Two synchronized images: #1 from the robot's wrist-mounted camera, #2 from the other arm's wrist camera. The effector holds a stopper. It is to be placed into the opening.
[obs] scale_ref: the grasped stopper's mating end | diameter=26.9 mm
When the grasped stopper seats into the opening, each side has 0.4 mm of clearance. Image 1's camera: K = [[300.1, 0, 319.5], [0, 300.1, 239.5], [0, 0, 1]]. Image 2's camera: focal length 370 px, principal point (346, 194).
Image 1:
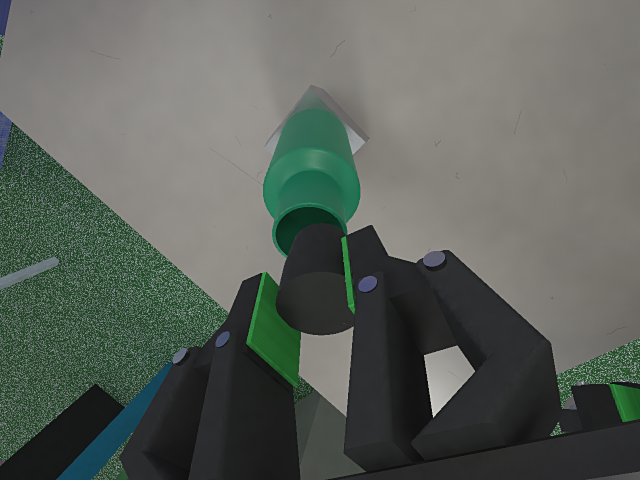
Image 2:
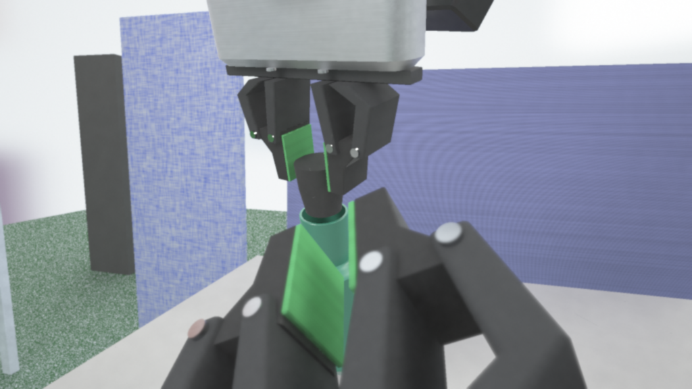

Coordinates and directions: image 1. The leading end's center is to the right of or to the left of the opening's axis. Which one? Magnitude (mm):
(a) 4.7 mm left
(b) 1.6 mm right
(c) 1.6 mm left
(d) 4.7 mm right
d

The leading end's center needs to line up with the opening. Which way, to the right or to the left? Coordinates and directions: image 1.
left

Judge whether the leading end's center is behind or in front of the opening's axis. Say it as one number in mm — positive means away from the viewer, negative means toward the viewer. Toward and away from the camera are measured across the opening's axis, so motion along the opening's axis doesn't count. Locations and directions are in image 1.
1.2

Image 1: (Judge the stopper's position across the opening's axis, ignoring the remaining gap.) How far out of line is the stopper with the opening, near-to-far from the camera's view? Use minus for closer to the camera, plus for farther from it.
+1.2 mm
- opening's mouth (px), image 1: (309, 236)
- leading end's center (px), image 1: (321, 246)
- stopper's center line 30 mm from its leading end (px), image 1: (321, 303)
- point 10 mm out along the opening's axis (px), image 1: (309, 251)
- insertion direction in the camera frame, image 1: [0.00, -0.58, 0.82]
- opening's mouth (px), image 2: (323, 211)
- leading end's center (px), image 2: (323, 208)
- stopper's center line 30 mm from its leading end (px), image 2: (318, 162)
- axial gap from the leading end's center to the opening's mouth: 5.1 mm
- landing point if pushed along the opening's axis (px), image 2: (324, 215)
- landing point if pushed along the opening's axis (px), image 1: (321, 239)

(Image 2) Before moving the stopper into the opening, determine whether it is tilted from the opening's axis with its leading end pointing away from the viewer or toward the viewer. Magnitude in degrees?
0 degrees
